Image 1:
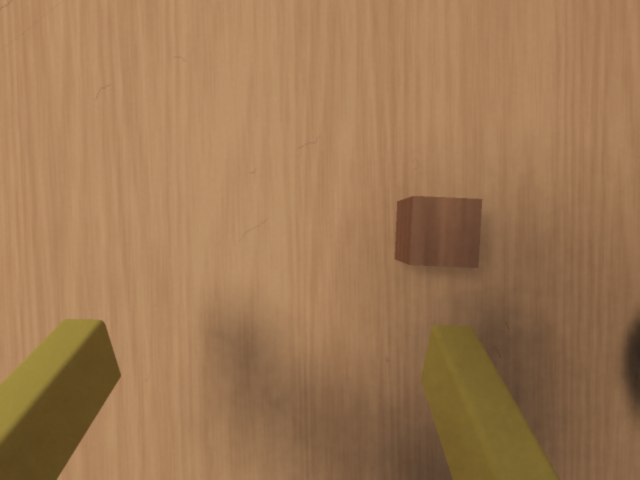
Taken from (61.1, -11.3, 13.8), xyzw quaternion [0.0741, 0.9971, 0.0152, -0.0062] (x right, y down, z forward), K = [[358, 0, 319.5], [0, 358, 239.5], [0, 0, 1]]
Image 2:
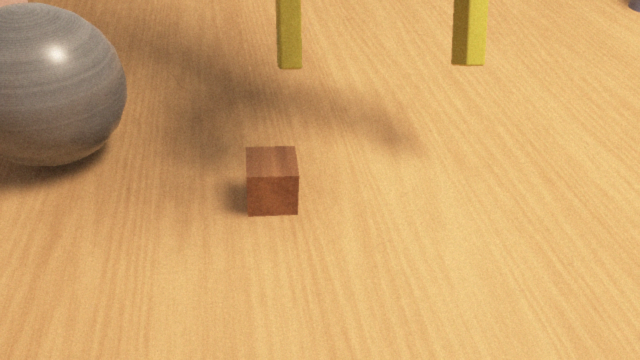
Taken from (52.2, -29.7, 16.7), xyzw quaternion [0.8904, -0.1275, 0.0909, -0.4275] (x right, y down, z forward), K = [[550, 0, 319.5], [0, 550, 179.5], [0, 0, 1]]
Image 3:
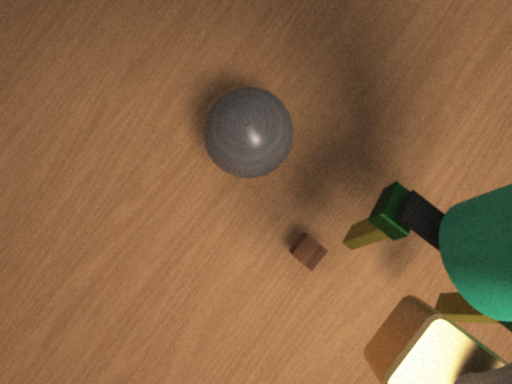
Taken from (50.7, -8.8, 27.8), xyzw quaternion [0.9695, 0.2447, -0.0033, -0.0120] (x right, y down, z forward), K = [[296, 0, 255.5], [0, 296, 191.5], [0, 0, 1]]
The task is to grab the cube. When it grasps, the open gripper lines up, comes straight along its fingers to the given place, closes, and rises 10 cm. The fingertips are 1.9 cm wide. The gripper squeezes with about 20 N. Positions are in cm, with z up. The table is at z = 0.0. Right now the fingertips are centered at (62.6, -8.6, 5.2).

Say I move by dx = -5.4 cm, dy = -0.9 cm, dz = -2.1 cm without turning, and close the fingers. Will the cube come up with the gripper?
No.
